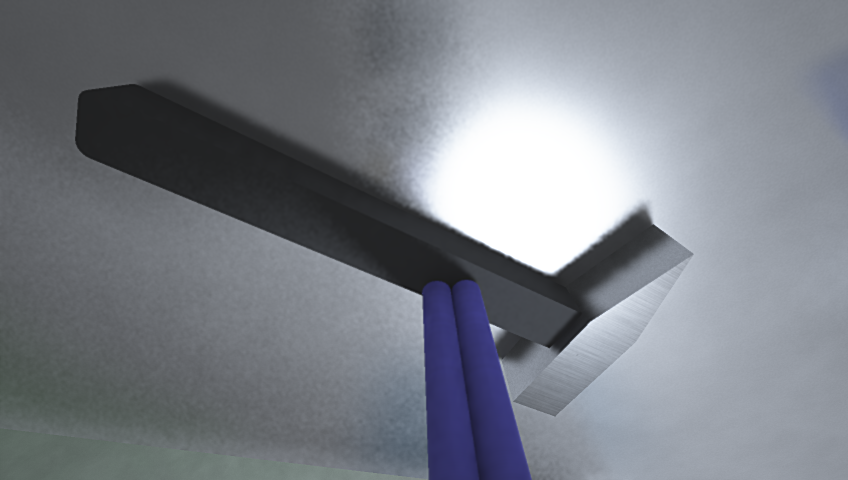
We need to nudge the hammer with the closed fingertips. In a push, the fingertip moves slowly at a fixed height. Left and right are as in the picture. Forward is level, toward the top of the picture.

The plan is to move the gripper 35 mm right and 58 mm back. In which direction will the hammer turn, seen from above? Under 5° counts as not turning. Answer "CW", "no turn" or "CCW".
CCW

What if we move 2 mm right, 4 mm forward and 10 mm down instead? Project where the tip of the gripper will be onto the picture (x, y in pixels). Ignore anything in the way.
[454, 268]
